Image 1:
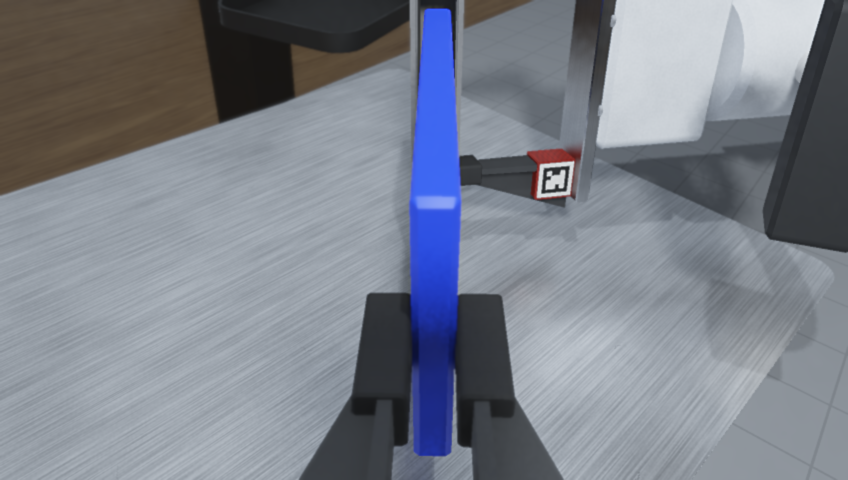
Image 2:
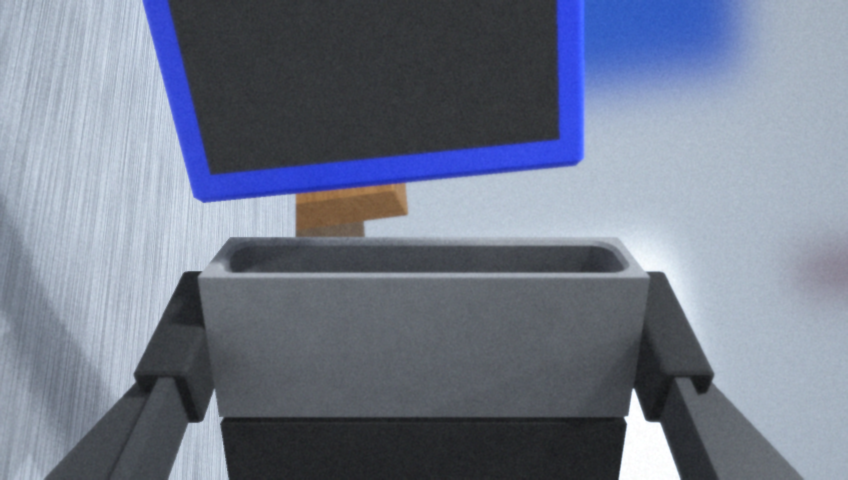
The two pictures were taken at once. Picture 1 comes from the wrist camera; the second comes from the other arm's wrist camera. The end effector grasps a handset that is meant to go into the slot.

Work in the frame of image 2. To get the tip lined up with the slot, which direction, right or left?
right

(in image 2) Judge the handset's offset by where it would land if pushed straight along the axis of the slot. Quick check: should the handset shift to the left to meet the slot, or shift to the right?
It should shift to the right.

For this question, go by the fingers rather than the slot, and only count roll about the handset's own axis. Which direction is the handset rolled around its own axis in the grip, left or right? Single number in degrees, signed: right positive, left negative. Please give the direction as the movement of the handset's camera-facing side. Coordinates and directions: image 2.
0

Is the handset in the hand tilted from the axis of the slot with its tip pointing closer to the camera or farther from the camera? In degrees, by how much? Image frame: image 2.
0°

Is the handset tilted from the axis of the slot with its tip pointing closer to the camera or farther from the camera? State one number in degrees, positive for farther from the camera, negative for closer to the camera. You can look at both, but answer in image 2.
0

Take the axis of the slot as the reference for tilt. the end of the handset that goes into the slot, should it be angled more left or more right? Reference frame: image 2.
left

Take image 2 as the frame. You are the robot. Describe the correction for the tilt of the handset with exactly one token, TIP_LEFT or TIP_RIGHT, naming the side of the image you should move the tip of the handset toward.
TIP_LEFT
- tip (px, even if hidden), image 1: [436, 106]
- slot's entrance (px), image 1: [436, 78]
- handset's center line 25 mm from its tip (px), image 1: [436, 138]
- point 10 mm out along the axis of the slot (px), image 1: [435, 85]
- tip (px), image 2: [388, 179]
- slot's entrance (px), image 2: [424, 255]
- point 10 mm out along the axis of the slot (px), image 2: [424, 202]
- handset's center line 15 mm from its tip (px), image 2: [376, 91]
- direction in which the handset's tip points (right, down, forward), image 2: [0.10, 0.92, 0.38]
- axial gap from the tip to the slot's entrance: 14 mm
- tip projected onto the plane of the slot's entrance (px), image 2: [390, 256]
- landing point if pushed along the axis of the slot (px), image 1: [437, 95]
